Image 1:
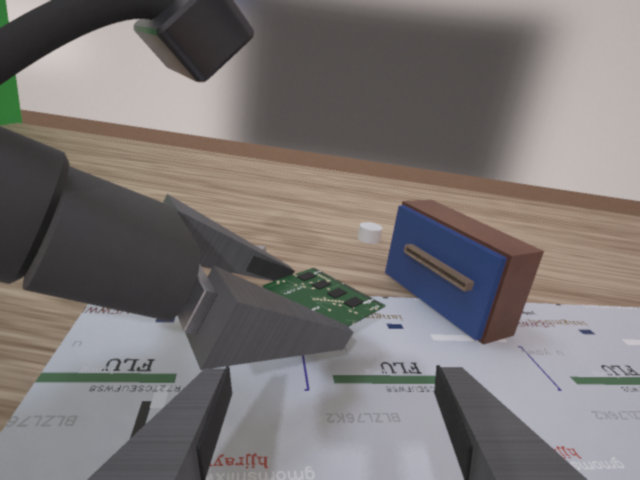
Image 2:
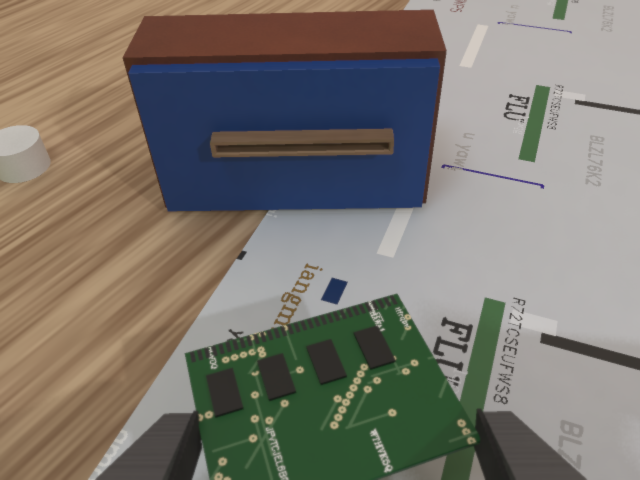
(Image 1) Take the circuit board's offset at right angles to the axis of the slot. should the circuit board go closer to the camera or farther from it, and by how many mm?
closer to the camera, 2.9 mm
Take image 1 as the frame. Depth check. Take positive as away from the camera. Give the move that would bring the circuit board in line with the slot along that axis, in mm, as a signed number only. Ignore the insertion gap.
-2.9
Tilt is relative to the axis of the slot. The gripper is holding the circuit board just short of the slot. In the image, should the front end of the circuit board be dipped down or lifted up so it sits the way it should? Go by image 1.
down
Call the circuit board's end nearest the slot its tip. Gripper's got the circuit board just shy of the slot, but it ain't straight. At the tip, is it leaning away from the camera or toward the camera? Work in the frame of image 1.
Away
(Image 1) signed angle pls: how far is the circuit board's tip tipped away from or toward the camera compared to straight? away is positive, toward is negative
+16.7°
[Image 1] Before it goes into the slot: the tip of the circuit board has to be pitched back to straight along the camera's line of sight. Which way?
Toward the lens
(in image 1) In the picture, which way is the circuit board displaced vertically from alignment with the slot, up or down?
Down
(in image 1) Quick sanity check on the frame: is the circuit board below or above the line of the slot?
Below
